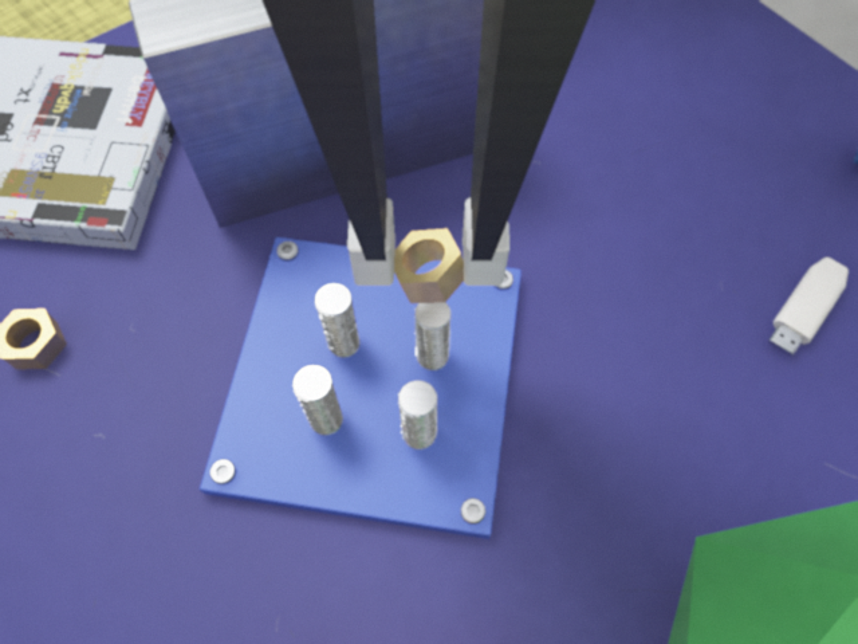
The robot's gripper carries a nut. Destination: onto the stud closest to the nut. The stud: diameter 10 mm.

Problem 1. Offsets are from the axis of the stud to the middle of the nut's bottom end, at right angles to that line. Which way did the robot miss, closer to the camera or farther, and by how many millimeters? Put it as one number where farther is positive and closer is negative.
+2 mm

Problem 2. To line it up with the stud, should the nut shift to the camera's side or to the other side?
the camera's side

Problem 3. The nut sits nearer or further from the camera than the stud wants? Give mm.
Further, 2 mm.

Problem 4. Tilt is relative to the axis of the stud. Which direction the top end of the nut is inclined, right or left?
It is inclined to the left.

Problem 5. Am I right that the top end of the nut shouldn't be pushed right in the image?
No

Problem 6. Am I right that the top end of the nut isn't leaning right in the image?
Yes

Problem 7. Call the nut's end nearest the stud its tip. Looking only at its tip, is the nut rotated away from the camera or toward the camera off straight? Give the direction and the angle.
Toward the camera, 8.2°
